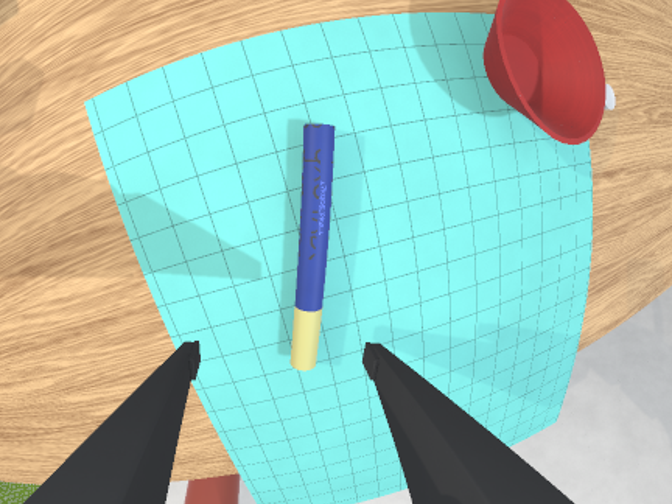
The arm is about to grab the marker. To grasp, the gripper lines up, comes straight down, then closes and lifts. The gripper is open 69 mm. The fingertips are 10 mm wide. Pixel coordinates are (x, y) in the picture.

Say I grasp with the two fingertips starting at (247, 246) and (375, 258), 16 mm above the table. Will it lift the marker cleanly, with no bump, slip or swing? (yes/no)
no
